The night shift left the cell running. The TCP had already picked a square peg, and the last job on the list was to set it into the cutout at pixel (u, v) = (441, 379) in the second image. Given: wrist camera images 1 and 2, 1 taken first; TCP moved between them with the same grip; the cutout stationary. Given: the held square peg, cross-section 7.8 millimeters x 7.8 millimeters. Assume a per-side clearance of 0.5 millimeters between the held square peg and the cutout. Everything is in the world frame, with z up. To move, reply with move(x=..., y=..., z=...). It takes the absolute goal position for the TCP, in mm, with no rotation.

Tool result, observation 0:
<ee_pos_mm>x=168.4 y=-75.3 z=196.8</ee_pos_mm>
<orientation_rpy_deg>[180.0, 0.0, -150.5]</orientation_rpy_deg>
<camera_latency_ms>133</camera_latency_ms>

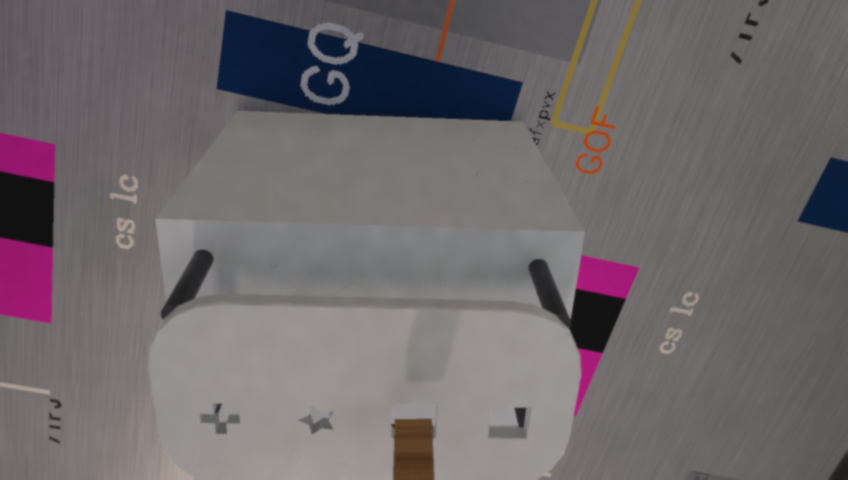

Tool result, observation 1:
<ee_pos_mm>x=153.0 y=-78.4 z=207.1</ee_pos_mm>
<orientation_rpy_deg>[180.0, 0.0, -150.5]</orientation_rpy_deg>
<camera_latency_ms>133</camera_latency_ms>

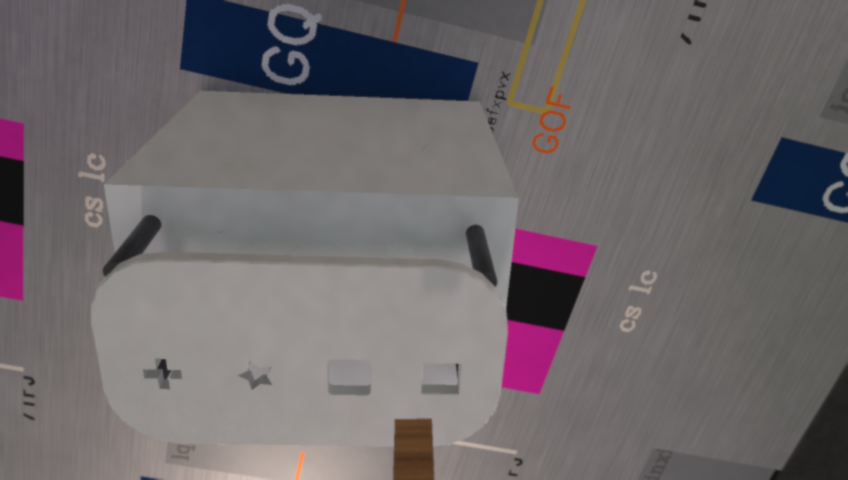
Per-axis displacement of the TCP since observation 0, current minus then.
x=-15.4 y=-3.1 z=10.3
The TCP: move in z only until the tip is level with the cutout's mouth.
move(x=153.0, y=-78.4, z=189.5)
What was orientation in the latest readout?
[180.0, 0.0, -150.5]
